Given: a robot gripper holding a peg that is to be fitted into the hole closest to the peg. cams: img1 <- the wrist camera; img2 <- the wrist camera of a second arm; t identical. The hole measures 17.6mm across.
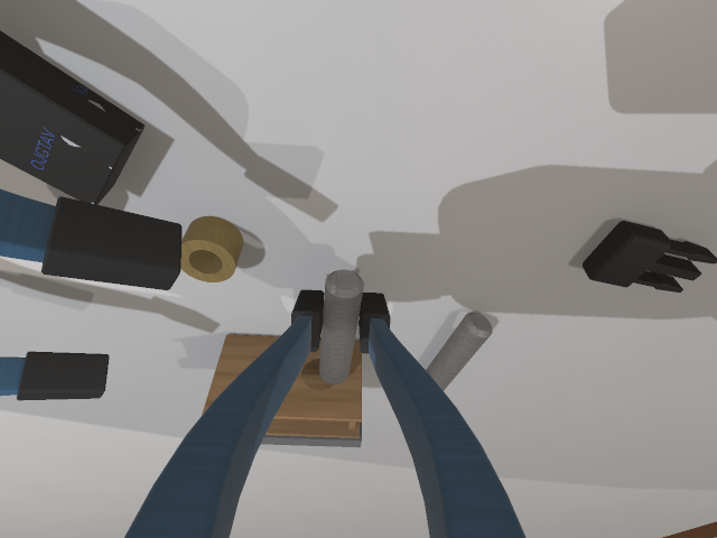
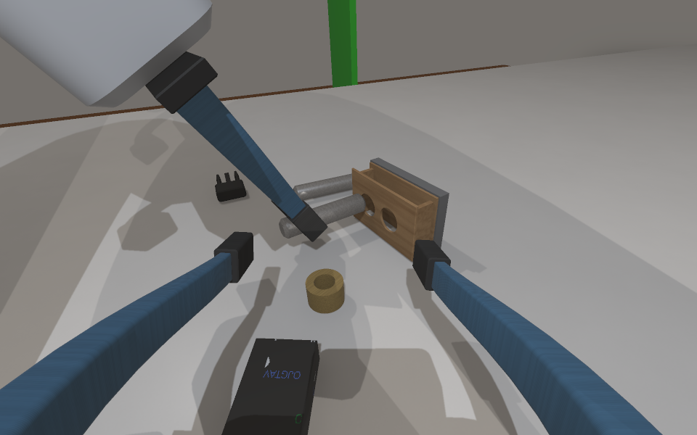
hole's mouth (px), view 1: (320, 372)
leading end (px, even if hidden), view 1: (334, 373)
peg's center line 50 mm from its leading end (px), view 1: (342, 301)
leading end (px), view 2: (362, 201)
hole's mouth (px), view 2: (367, 205)
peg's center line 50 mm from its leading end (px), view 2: (298, 223)
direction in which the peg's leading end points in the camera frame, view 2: [0.85, -0.31, 0.42]
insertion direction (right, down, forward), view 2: [0.83, -0.33, 0.44]
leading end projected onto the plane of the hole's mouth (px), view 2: (362, 201)
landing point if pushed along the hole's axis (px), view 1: (334, 373)

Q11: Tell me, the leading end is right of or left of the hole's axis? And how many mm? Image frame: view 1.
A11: right, 6.2 mm

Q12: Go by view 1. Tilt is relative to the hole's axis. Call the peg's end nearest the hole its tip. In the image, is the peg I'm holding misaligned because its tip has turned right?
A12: No

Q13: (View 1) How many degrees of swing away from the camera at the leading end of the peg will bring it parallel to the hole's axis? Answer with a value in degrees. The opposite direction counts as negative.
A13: 0
